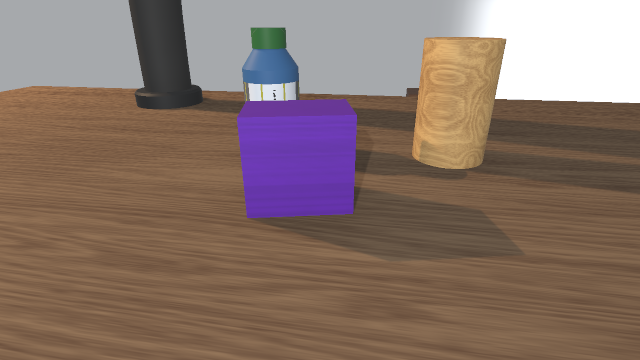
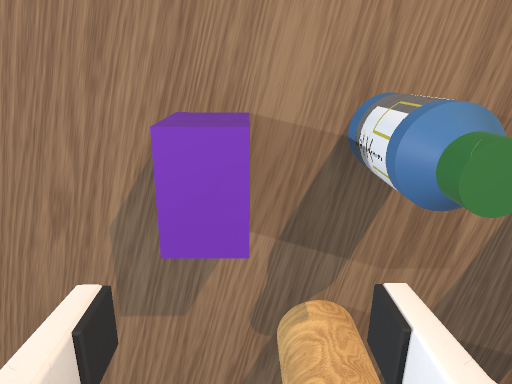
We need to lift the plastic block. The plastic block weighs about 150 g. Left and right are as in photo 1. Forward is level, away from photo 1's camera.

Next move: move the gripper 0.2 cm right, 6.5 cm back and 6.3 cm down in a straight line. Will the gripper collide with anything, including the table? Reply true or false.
false
